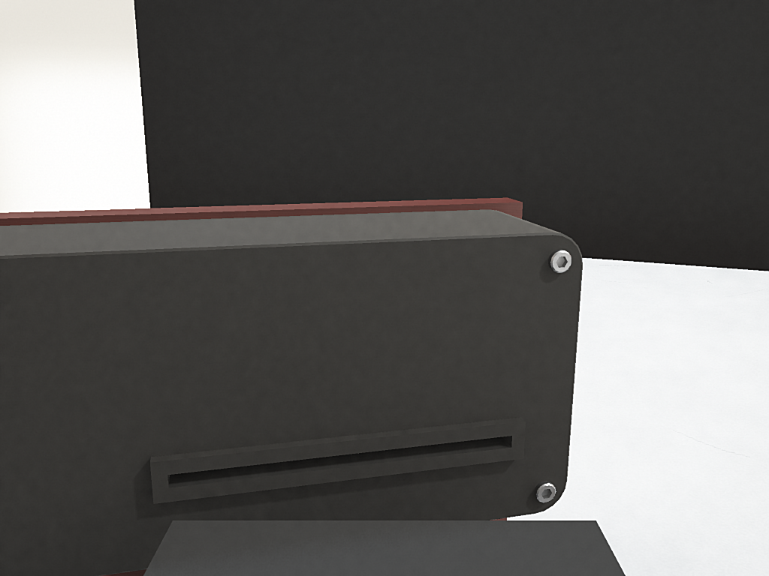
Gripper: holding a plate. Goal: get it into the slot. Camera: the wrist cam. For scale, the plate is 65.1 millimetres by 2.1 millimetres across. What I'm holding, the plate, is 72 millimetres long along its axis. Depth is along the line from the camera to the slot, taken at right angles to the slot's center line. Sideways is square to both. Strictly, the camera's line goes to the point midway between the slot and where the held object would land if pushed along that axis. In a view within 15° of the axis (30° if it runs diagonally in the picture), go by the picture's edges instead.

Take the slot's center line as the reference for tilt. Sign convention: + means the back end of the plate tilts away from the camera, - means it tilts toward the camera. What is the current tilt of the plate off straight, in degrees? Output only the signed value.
-6
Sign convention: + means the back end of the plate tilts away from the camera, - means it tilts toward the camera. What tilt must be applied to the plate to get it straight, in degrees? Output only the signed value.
+6
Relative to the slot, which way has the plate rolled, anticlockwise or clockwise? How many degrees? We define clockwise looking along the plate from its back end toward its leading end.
0°
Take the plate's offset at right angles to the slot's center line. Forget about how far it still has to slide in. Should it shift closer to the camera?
No
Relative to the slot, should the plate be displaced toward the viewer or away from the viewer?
Away from the viewer
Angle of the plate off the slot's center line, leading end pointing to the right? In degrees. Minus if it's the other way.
13
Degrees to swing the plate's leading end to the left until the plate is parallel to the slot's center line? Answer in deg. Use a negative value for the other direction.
13
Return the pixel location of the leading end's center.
(384, 526)
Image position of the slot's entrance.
(349, 460)
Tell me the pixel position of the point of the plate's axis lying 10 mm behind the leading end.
(384, 564)
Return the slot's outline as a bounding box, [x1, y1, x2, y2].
[169, 435, 511, 487]
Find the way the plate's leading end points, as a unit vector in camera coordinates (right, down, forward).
[0.00, -0.22, 0.97]
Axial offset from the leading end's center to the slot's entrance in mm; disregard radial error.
25.2 mm
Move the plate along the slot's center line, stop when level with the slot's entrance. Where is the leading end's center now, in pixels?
(351, 452)
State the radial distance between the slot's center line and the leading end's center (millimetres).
1.7
